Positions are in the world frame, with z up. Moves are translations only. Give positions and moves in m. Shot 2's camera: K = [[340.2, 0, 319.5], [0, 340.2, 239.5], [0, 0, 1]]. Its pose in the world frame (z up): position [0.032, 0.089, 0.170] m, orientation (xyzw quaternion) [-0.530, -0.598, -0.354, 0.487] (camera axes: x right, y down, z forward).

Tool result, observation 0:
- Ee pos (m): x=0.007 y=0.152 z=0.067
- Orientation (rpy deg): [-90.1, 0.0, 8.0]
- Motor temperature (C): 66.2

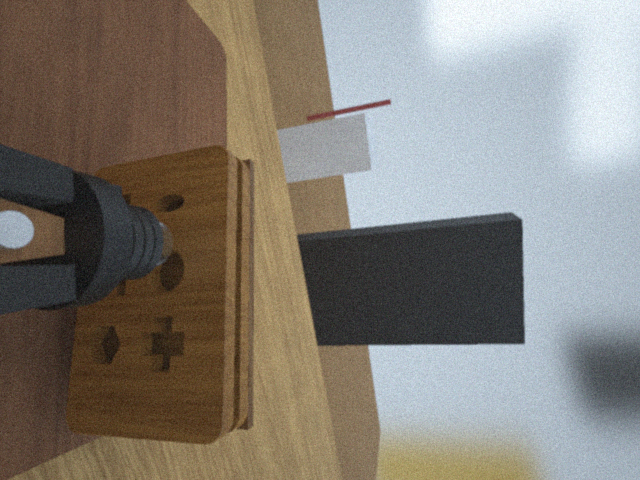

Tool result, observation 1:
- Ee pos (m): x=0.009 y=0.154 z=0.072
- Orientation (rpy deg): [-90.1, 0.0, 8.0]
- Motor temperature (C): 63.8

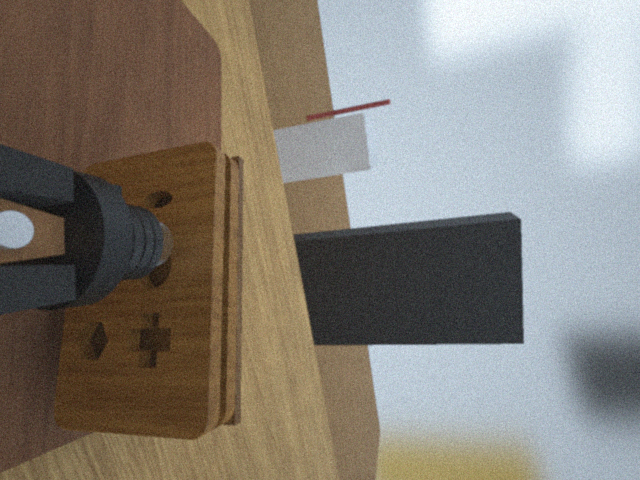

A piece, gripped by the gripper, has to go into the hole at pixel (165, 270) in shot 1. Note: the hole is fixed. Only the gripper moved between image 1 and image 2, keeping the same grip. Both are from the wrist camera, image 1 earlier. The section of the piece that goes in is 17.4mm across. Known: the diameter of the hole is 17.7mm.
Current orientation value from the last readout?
[-90.1, 0.0, 8.0]
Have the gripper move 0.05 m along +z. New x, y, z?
x=0.009 y=0.154 z=0.122
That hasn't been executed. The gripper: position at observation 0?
x=0.007 y=0.152 z=0.067
